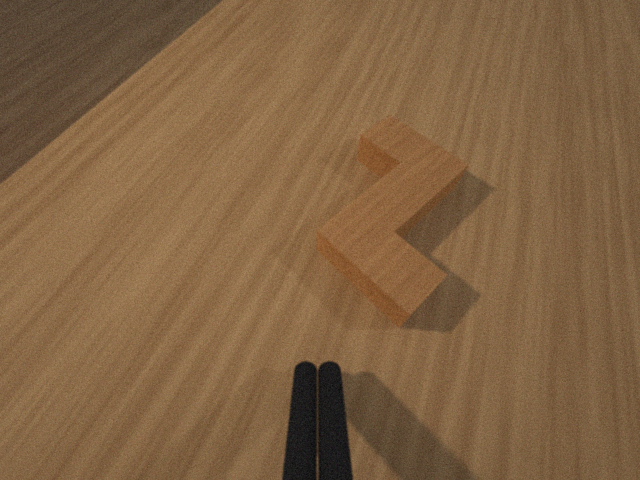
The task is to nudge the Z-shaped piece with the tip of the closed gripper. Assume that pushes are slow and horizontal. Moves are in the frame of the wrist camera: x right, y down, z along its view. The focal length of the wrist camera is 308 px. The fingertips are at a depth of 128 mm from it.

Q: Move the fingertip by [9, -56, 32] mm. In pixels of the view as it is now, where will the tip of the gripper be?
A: [334, 238]

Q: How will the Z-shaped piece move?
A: It slides, and turns clockwise by about 10° (seen from above).
